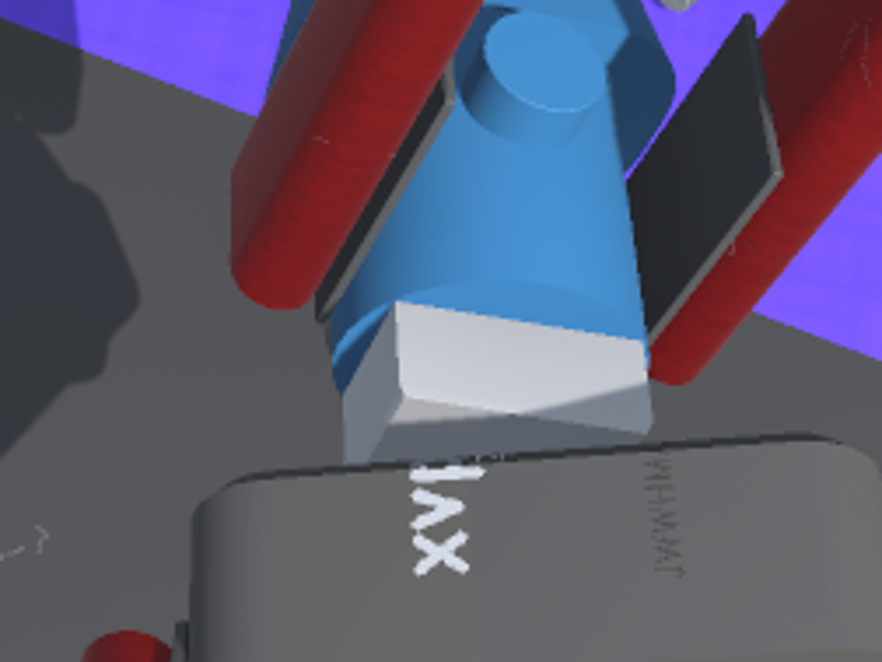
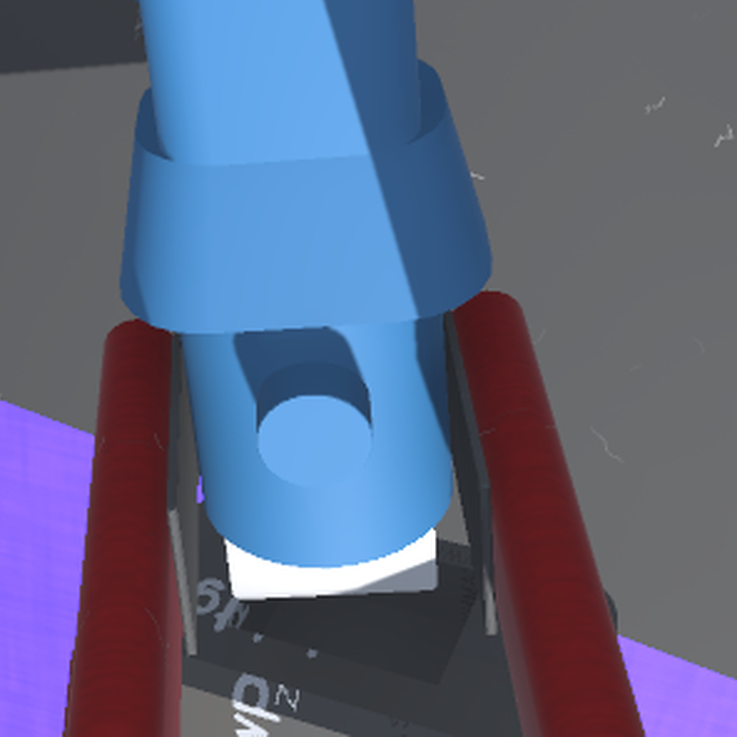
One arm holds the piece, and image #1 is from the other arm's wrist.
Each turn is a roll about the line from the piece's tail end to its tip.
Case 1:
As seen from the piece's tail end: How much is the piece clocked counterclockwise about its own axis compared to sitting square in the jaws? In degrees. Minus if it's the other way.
-2
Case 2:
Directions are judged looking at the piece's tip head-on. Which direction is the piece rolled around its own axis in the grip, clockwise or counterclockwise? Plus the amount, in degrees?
counterclockwise, 2 degrees
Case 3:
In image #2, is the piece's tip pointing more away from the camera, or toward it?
away
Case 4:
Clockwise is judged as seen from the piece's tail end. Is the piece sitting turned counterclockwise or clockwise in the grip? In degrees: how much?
clockwise, 2 degrees
